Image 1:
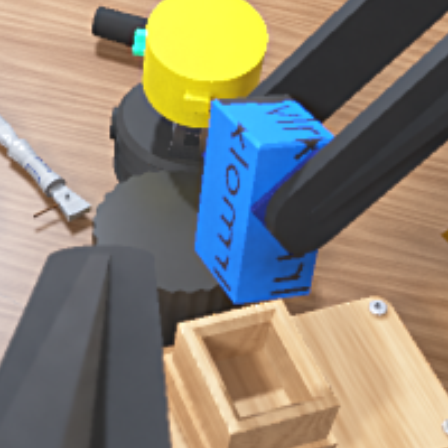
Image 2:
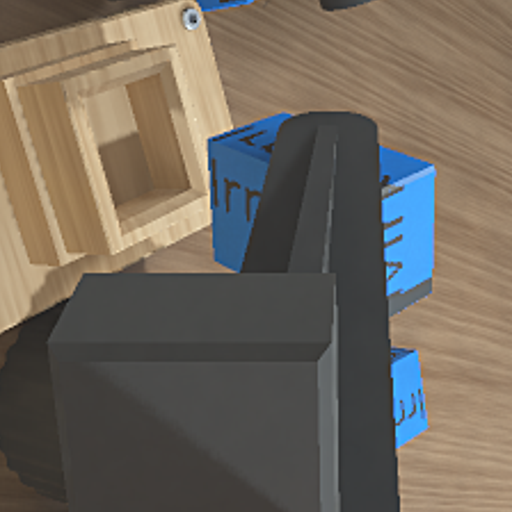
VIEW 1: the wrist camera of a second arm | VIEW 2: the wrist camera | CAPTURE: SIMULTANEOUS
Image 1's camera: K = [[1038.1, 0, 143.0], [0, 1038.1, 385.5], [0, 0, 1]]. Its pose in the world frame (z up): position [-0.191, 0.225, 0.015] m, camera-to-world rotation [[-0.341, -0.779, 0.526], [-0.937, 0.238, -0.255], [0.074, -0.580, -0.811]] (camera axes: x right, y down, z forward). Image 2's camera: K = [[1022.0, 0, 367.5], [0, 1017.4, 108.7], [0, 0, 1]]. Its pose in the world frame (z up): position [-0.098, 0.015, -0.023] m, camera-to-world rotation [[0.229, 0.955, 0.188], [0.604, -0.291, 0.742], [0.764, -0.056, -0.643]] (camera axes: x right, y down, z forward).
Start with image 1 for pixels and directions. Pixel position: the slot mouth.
[257, 362]
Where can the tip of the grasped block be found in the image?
[250, 273]
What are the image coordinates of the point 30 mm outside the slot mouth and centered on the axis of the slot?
[280, 280]
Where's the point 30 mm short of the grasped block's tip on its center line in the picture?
[269, 151]
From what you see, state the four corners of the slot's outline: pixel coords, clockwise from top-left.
[202, 332], [272, 315], [314, 393], [241, 412]
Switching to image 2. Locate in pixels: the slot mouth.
[146, 145]
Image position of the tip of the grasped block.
[246, 184]
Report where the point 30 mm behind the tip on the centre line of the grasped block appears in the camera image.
[366, 236]
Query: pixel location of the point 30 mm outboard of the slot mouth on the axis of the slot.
[252, 140]
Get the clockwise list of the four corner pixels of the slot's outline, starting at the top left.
[88, 98], [165, 71], [198, 188], [125, 223]
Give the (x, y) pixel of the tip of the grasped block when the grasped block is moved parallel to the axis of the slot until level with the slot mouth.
[166, 185]
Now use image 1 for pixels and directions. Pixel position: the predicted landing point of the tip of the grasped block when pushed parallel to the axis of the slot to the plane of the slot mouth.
[235, 336]
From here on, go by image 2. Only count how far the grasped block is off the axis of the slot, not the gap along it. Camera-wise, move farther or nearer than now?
Nearer
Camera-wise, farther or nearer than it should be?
Farther
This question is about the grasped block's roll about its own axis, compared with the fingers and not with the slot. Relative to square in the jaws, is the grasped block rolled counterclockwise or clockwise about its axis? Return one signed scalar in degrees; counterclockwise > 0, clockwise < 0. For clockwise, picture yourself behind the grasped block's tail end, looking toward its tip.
0
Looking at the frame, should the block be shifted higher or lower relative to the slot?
Higher
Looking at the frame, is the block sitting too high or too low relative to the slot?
Too low
